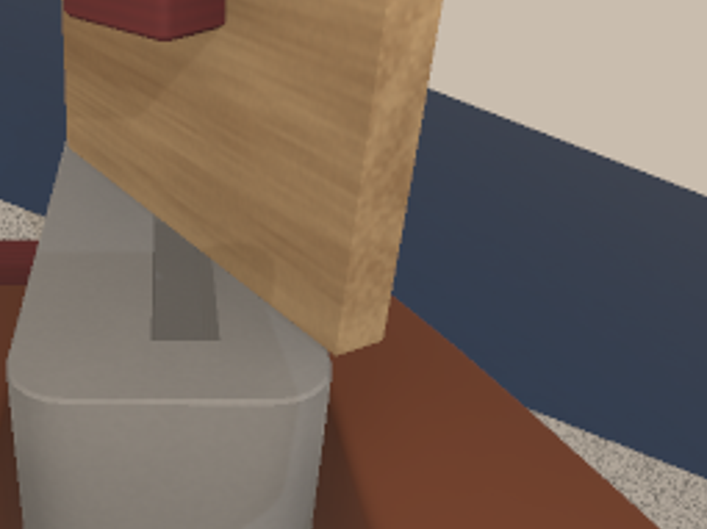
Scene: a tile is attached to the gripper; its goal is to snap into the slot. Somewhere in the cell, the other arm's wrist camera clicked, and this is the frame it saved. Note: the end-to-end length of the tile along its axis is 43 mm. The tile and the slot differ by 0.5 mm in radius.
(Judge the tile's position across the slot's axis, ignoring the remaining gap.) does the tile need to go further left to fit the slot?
yes
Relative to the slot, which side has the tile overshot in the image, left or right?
Right
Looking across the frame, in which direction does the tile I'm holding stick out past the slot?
To the right.
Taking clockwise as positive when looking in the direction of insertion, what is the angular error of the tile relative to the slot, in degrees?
-29°
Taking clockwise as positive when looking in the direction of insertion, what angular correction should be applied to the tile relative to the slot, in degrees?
29°
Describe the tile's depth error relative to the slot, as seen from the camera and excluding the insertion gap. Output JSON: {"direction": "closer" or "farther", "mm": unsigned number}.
{"direction": "closer", "mm": 7.1}
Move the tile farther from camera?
Yes
